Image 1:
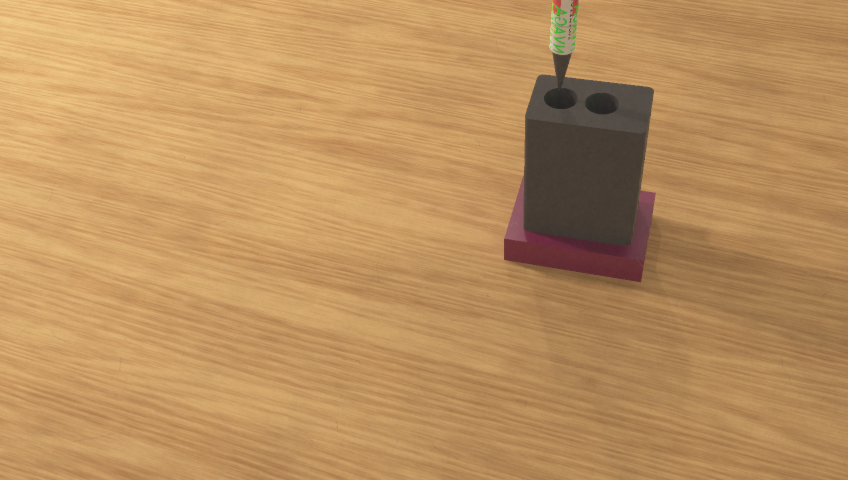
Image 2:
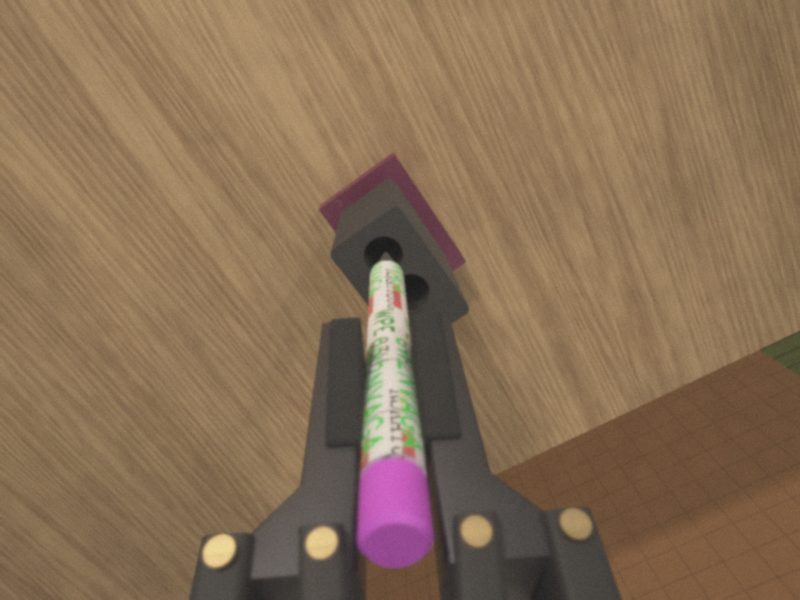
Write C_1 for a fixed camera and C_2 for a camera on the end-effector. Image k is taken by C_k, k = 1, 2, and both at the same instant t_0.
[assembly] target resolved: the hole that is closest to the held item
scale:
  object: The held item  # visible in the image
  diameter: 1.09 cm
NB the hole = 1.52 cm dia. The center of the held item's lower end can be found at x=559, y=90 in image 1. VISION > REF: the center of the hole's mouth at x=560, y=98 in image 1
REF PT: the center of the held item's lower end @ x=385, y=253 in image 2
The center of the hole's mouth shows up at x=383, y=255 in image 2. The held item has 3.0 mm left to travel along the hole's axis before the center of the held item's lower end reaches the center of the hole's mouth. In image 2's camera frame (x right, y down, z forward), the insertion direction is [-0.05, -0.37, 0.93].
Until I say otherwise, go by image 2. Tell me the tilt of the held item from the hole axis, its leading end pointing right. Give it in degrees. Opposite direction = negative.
1
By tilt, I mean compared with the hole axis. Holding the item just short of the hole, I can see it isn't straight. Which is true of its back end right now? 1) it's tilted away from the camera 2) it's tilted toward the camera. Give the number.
1
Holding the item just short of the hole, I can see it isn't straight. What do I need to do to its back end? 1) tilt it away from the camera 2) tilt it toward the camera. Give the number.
2
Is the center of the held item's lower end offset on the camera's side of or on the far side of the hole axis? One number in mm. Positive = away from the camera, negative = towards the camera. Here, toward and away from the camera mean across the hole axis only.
-1.9
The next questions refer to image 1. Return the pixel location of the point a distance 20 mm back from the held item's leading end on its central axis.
x=561, y=54
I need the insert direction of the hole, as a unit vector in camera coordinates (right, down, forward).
[0.06, 0.69, 0.72]
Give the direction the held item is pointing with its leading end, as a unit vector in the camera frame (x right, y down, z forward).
[0.05, 0.66, 0.75]
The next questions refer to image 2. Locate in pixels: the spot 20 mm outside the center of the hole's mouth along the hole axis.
x=384, y=272
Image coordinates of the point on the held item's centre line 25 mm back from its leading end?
x=386, y=277
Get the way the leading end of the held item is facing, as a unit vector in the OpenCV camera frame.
[-0.04, -0.41, 0.91]
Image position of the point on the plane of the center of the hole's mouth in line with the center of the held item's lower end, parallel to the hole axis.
x=385, y=250
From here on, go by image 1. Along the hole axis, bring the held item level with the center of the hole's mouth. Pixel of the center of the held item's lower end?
x=559, y=95
